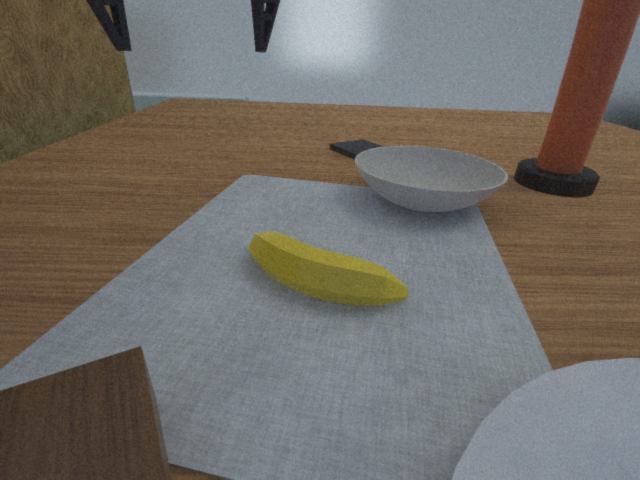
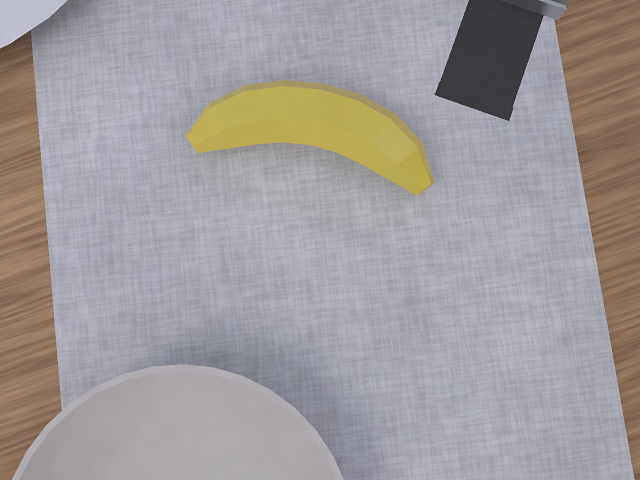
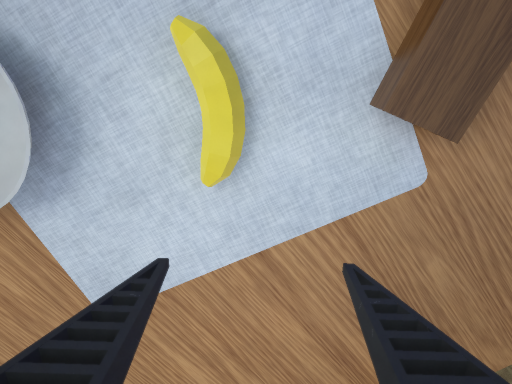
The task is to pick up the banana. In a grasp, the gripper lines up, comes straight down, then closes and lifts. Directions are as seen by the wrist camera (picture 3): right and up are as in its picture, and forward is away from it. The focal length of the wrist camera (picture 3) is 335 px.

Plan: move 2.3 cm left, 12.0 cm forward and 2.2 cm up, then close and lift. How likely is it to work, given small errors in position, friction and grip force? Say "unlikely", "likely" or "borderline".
unlikely
